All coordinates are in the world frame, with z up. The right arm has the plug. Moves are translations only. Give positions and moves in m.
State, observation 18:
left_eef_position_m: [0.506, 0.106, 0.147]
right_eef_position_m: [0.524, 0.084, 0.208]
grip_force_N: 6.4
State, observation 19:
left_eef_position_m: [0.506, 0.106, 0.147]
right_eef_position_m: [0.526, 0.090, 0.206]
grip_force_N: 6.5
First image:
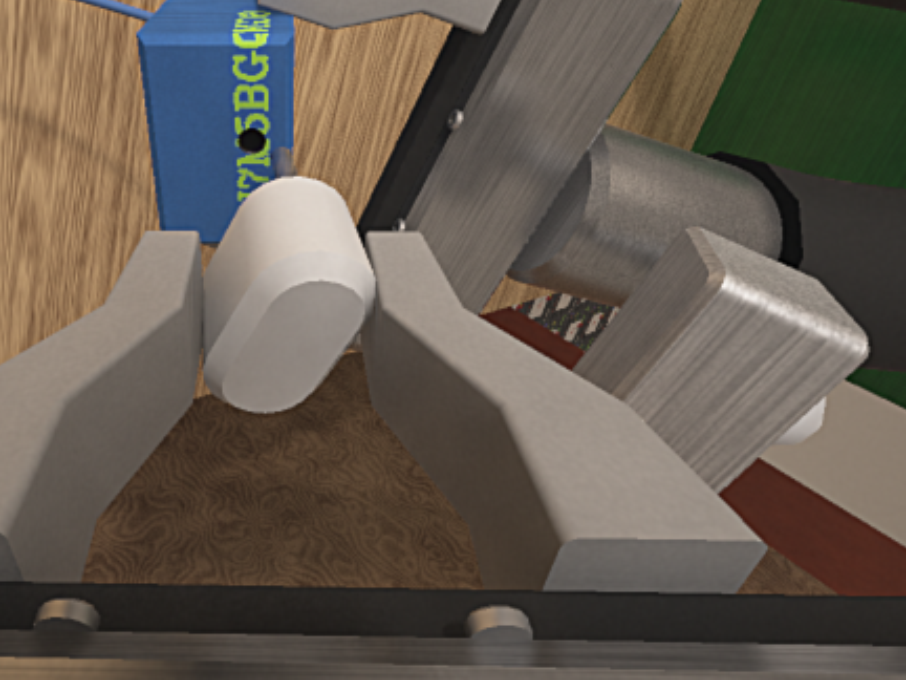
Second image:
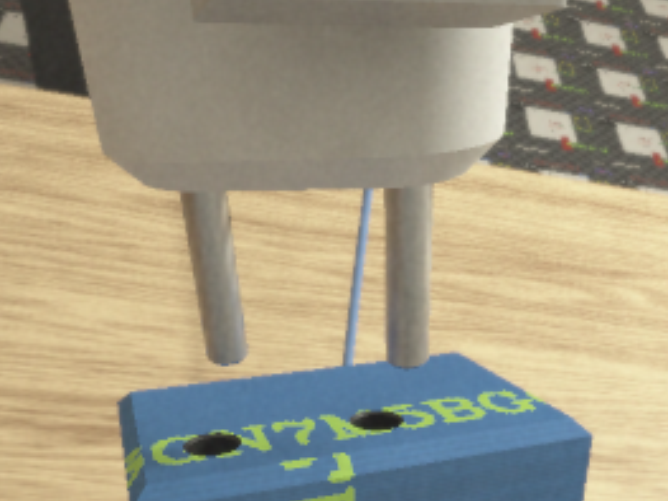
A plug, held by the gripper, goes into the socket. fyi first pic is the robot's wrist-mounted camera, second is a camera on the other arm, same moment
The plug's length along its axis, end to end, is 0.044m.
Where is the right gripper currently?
[0.526, 0.090, 0.206]
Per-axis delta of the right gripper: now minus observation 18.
[0.002, 0.006, -0.002]
